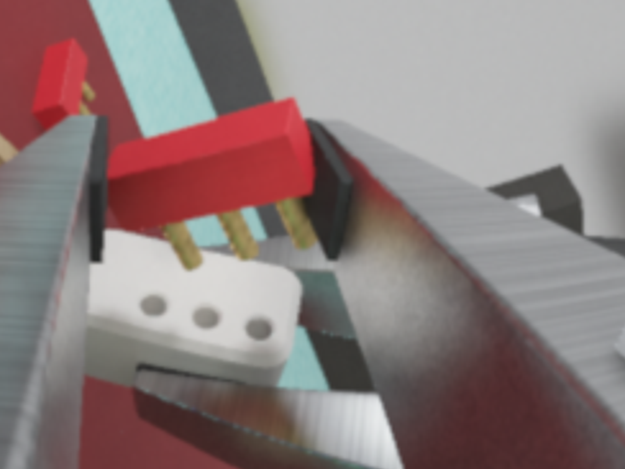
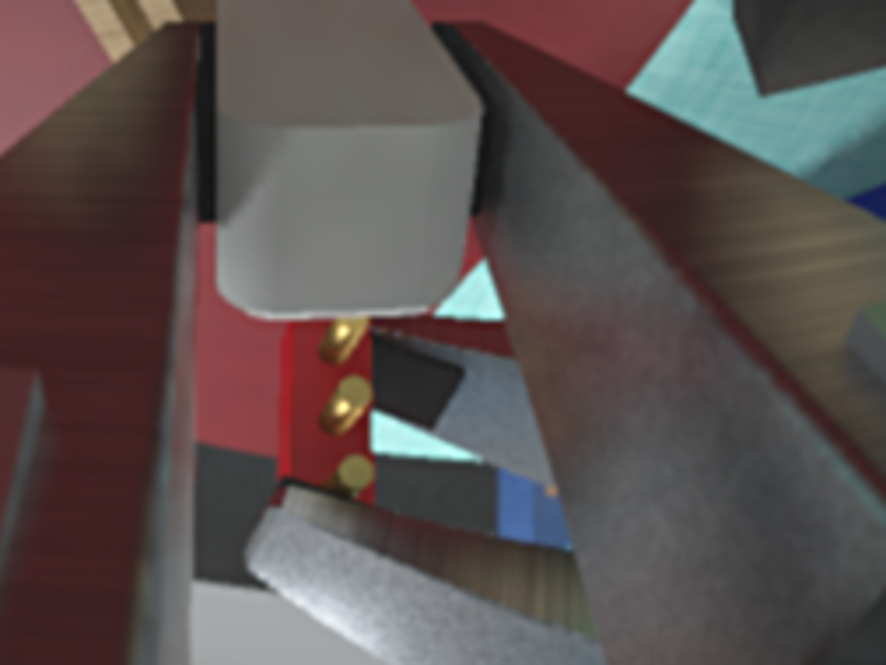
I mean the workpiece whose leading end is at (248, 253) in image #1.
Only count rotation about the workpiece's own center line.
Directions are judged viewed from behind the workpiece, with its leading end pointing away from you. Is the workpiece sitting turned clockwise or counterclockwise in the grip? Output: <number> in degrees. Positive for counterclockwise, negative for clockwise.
-19
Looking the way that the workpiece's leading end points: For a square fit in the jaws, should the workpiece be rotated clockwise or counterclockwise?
counterclockwise
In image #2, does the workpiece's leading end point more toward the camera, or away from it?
toward
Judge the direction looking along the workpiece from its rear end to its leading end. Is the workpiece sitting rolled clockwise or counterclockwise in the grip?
clockwise
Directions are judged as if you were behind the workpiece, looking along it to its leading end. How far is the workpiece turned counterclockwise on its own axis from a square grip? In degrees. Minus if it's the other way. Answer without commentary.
-19
